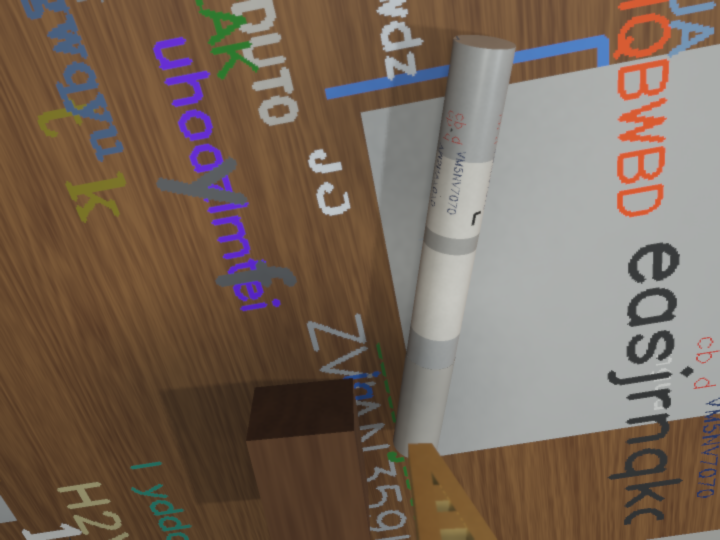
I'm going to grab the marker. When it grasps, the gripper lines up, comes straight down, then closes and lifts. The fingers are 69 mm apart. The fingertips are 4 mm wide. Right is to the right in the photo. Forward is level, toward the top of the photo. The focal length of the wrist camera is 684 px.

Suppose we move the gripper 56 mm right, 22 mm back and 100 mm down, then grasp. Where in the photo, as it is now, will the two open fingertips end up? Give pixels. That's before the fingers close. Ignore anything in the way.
(337, 273) and (558, 262)

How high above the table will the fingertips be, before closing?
4 mm

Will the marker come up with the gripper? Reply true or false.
true

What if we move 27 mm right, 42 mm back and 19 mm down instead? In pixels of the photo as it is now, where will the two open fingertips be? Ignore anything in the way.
(207, 538) and (515, 524)
